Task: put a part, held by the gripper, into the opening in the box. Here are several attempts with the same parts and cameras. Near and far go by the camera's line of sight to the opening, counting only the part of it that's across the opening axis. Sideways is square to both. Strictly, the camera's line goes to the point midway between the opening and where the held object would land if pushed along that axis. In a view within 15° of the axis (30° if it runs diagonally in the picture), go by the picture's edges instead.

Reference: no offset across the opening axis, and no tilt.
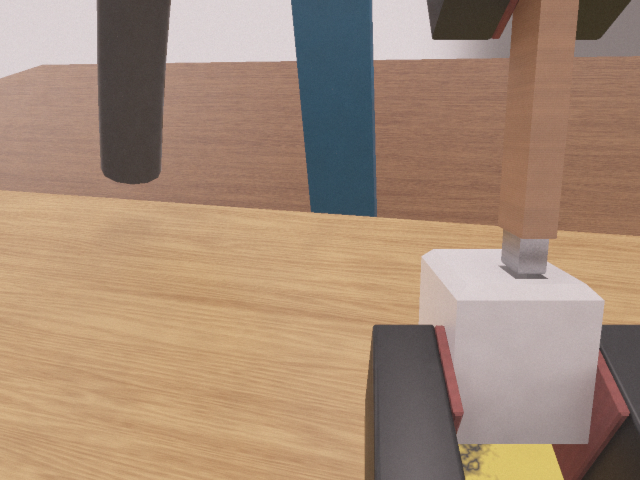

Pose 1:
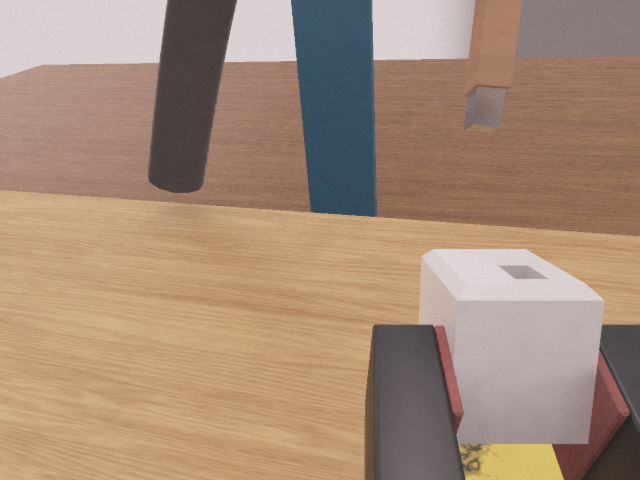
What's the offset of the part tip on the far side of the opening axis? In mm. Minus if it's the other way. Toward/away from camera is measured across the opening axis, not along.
3
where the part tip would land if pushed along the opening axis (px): [473, 262]

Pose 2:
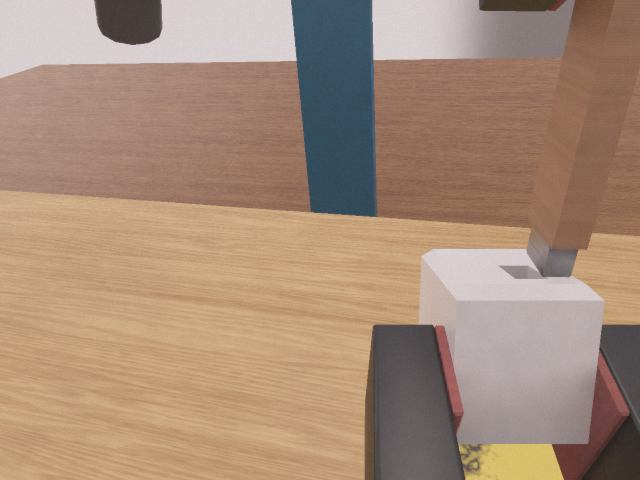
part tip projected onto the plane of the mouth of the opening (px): [546, 272]

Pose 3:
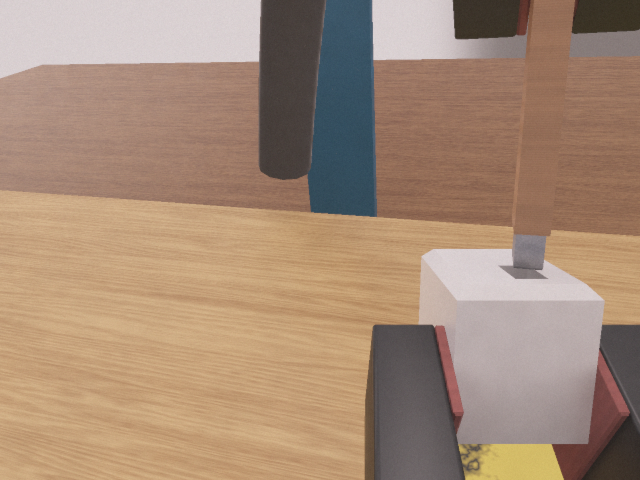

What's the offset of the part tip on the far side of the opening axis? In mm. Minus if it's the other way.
2
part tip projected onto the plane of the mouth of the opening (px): [525, 269]

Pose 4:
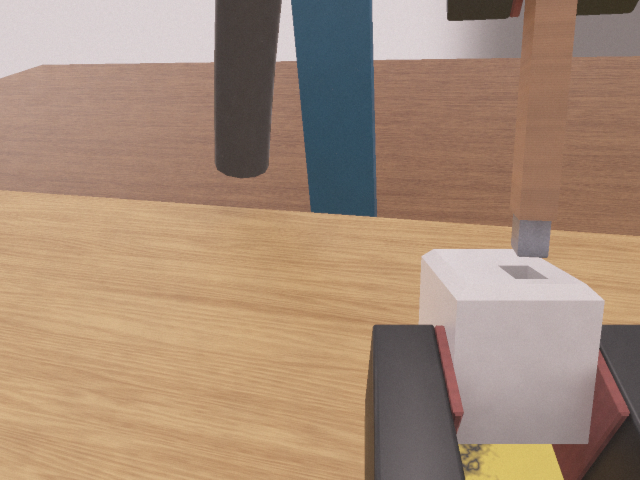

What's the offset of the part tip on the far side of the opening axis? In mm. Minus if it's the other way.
-2
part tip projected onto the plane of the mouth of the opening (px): [526, 275]

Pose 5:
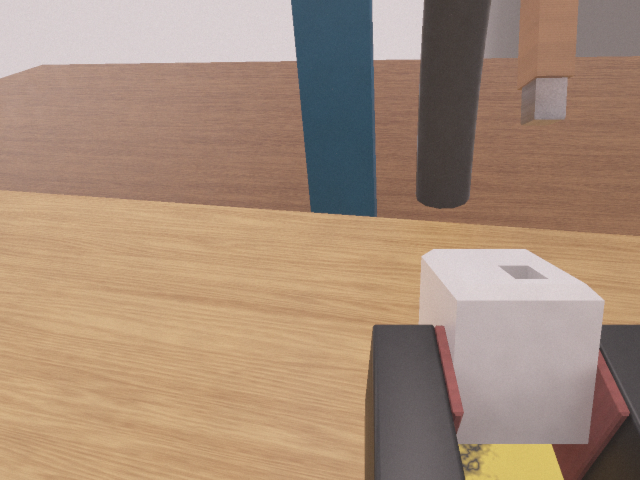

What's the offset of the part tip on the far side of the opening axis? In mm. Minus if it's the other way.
1
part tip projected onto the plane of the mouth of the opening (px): [529, 271]

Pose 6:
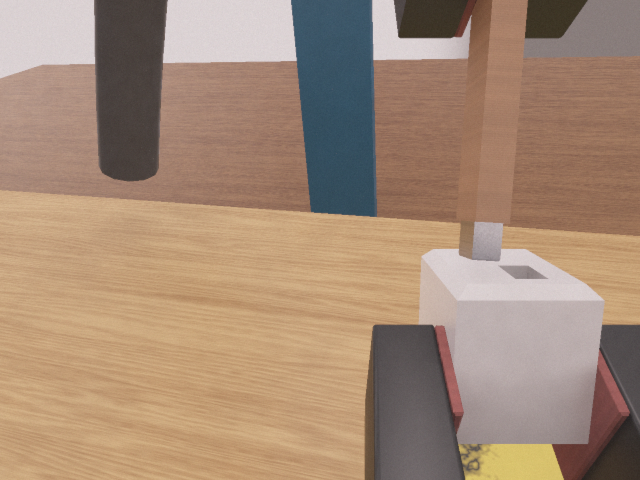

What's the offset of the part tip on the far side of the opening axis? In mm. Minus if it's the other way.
-3
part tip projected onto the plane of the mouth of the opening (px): [477, 272]

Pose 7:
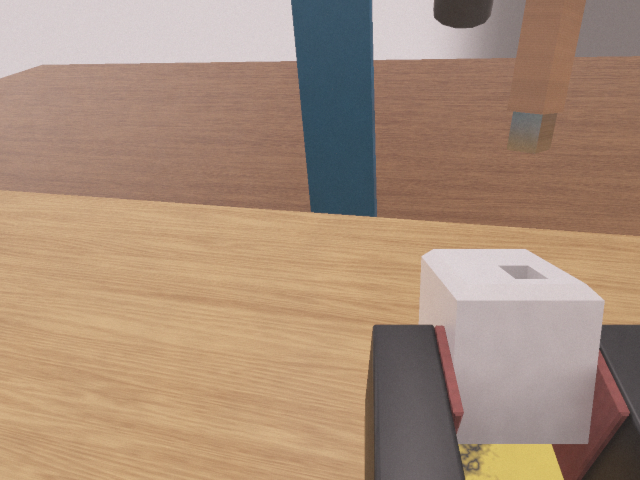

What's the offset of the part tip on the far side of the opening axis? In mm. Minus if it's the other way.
2
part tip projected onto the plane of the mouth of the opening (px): [519, 269]
